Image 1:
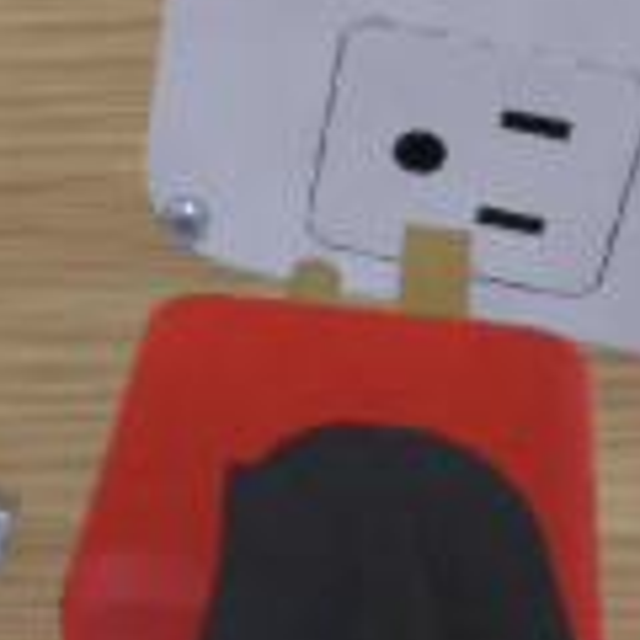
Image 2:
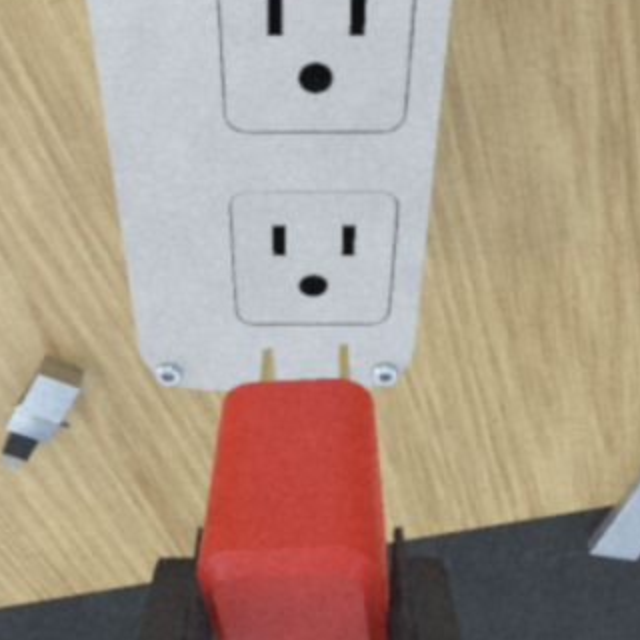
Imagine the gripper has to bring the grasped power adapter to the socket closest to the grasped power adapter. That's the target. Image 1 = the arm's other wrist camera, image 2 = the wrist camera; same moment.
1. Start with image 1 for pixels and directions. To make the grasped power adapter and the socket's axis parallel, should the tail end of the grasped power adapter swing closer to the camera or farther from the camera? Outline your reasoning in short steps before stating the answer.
Tip at [378, 281]
10 mm back along its center line: [369, 352]
If it were straight, that would be at [365, 355]
The difference has a component of 3.4 px closer to the camera
At about 8.57 px/mm, that's 3.4 / 8.57 = 0.4 mm
Its tail end leans asin(0.4 / 10) = 2° that way, so its tip points farther from the camera
Answer: farther

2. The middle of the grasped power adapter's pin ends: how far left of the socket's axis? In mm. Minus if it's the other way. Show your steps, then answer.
Tip at [378, 281], socket at [474, 163]
Gap along the axis ≈ 22.1 mm
Pushed straight in, it lands at [401, 143]
Its miss has a component of 75.2 px left
Scale that way ≈ 9.57 px/mm
Offset = 75.2 / 9.57 = 7.9 mm
Answer: +7.9

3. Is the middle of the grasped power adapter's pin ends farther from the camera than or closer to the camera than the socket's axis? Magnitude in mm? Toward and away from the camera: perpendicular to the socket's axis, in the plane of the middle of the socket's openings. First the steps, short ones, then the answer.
Image 1: tip at [378, 281], socket at [474, 163]
Image 2: tip at [310, 380], socket at [313, 261]
Let g be the gap along the axis, d the offset away from image 1's camera, and s the offset to the right in image 1
s ≈ -7.9 mm
In image 1 it looks 11.8 mm out along the axis: 0.59 g + 0.81 d + 0.03 s = 11.8
In image 2 it looks -0.9 mm across the axis (right is positive): 1.0 d - 0.05 s = -0.9
Solving: g = 22.2 mm, d = -1.3 mm
Answer: closer, 1.3 mm

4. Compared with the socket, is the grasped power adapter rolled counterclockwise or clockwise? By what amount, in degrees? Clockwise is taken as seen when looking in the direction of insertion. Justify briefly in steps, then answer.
Across its tip, its midline runs from [291, 272] to [465, 290]
Matched to the socket, that would run from [292, 264] to [464, 297]
So it's rolled about 6° counterclockwise
Answer: counterclockwise, 6°

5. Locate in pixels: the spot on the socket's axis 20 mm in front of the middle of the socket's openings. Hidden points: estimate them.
[461, 289]

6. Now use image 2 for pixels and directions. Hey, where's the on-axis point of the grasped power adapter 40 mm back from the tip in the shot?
[301, 594]

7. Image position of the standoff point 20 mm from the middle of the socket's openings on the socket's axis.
[315, 338]

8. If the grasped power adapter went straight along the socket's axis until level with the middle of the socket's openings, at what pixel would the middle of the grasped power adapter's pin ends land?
[309, 293]

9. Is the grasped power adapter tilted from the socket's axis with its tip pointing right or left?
right

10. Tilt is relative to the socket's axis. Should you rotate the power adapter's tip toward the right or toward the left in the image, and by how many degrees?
Toward the left, 2°
